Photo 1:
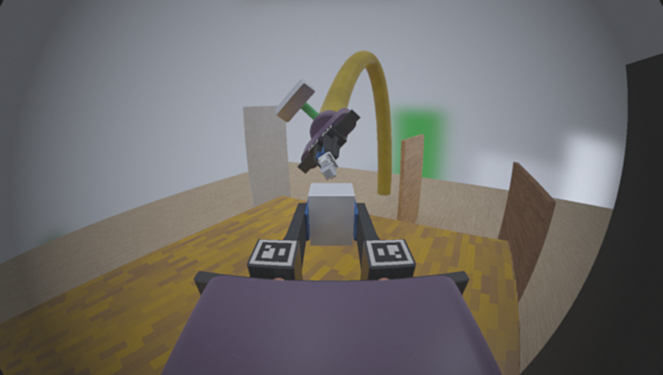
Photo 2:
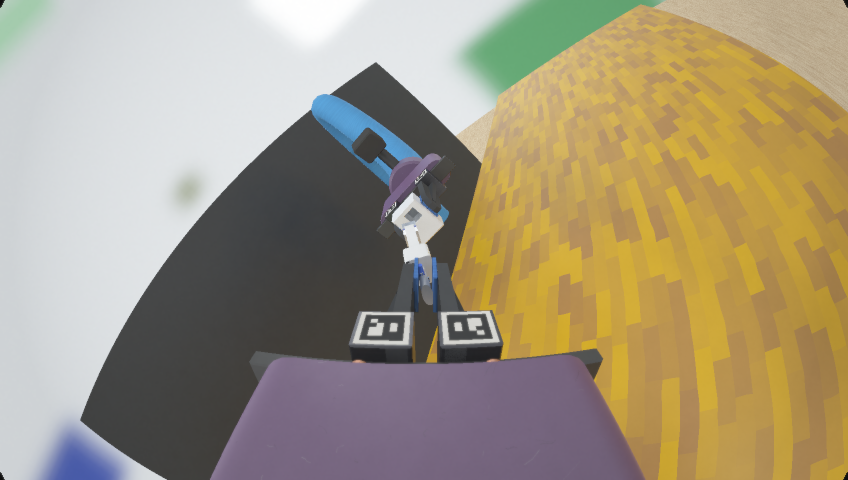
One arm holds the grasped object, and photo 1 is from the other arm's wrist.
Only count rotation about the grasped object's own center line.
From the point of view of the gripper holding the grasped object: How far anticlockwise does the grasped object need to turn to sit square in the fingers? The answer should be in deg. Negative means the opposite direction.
-13
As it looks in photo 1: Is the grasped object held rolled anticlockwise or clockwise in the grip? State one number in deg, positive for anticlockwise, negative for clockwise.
-13
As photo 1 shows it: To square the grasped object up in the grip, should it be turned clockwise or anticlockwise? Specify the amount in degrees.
Anticlockwise, 13°
